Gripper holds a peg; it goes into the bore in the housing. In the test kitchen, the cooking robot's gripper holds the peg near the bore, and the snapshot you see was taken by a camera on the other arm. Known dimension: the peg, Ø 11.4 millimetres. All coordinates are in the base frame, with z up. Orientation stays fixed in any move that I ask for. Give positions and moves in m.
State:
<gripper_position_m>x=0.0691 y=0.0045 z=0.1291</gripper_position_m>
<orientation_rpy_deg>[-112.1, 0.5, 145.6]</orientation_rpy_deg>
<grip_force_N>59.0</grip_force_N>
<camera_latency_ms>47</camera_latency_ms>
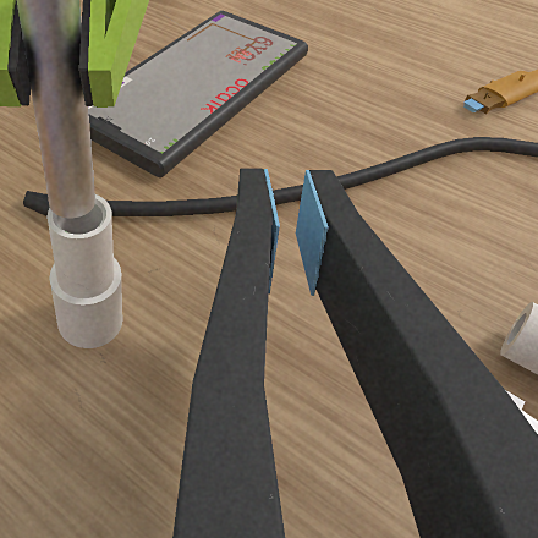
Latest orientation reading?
[-112.1, 0.5, 145.6]
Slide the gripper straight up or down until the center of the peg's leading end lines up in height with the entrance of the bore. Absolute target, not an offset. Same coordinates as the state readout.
x=0.0691 y=0.0045 z=0.1254
